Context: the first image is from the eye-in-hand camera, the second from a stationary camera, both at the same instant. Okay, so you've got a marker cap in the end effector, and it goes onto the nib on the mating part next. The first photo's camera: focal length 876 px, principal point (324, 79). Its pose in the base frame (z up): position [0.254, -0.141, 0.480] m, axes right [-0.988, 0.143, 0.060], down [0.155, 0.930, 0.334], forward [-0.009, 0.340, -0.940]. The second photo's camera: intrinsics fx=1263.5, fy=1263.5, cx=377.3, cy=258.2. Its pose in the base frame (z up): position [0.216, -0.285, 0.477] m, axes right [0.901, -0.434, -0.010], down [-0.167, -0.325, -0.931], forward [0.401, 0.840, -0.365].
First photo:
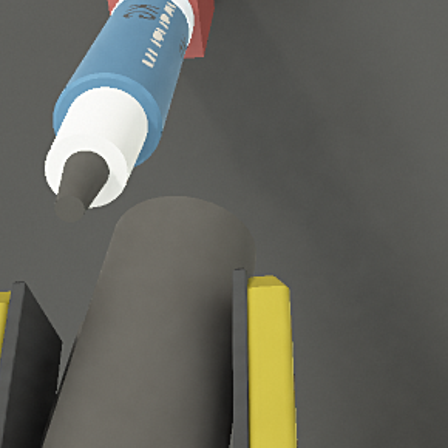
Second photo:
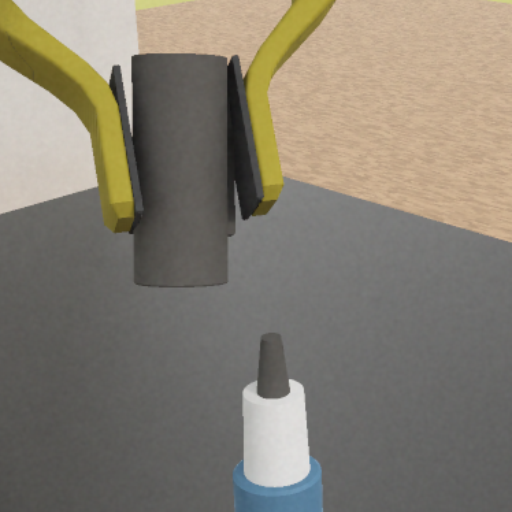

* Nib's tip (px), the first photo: (69, 208)
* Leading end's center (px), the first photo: (185, 246)
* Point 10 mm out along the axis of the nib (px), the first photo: (50, 251)
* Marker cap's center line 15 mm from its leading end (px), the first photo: (158, 362)
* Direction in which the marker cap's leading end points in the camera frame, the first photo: [0.04, -0.58, 0.81]
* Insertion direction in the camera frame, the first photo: [-0.06, -0.33, 0.94]
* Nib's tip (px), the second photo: (271, 337)
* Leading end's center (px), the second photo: (181, 283)
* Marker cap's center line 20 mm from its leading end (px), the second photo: (180, 164)
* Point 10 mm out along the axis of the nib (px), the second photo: (268, 284)
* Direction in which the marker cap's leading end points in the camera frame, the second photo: [0.00, 1.00, 0.08]
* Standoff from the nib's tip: 0.0131 m
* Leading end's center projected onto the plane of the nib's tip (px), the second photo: (186, 353)
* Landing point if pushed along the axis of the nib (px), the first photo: (194, 192)

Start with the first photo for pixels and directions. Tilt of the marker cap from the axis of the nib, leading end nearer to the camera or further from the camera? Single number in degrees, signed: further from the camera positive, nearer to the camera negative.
-17.1

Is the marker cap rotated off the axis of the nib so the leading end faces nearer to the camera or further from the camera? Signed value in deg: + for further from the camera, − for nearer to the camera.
-17.1

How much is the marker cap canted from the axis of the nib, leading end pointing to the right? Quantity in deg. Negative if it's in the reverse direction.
+0.2

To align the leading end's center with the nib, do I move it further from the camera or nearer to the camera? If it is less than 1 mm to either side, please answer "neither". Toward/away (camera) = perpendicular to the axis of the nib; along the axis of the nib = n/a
Further
